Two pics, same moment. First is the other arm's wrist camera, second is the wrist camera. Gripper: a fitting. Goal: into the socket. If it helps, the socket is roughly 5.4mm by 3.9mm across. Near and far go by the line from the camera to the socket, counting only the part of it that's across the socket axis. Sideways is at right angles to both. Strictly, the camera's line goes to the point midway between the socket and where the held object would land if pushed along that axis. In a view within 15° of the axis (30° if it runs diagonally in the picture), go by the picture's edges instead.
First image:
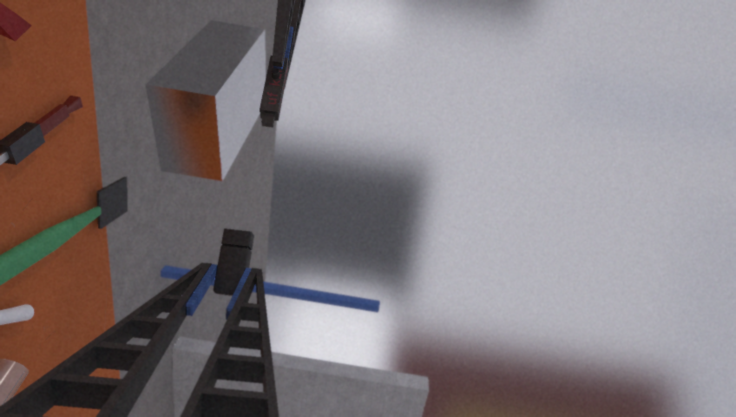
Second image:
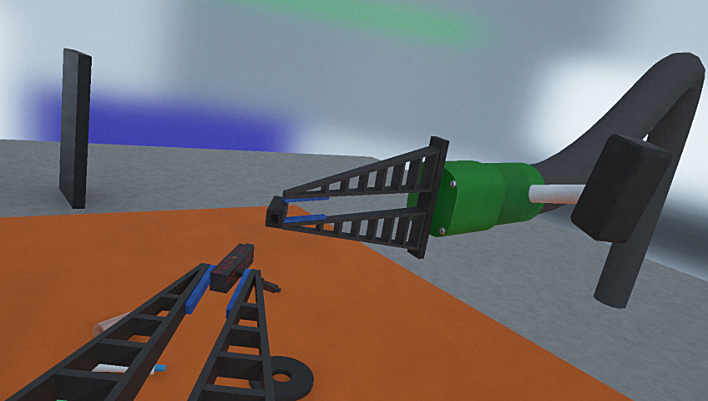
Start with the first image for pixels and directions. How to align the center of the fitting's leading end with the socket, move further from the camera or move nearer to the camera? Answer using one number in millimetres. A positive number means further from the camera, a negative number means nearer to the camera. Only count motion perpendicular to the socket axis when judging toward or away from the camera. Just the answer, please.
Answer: -3

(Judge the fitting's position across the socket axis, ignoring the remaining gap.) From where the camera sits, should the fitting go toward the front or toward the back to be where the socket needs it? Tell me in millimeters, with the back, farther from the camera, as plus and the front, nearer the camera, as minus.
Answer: -3 mm

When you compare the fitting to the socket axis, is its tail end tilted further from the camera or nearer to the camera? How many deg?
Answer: 8.3° further

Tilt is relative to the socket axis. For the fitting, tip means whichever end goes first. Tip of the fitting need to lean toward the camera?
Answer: No

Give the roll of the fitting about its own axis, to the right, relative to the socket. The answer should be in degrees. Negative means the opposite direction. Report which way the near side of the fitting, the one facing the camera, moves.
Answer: +1.3

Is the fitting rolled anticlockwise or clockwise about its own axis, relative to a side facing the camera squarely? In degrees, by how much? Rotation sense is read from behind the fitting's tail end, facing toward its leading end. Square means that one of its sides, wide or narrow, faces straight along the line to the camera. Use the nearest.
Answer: Can't tell exactly from this view: probably between 20.0° clockwise and 20.0° anticlockwise. A closer look or another angle would help.
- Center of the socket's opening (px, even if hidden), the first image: (239, 232)
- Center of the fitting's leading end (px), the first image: (267, 124)
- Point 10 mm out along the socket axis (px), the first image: (243, 207)
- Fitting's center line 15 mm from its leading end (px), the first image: (273, 95)
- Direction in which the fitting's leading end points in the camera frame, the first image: [-0.08, 0.92, -0.39]
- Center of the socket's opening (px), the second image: (274, 218)
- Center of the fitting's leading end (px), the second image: (250, 248)
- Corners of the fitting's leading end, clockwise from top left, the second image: (246, 242), (254, 244), (253, 254), (246, 252)
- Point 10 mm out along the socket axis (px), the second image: (270, 225)
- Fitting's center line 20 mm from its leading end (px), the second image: (232, 268)
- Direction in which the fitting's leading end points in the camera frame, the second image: [0.15, -0.29, 0.95]
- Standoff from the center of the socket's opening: 47 mm
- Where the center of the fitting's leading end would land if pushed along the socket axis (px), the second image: (268, 212)
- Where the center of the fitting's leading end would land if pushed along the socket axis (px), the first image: (249, 234)

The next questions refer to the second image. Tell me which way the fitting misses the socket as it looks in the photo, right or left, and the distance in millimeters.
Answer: Left, 4 millimeters

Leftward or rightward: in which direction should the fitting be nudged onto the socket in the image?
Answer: Rightward
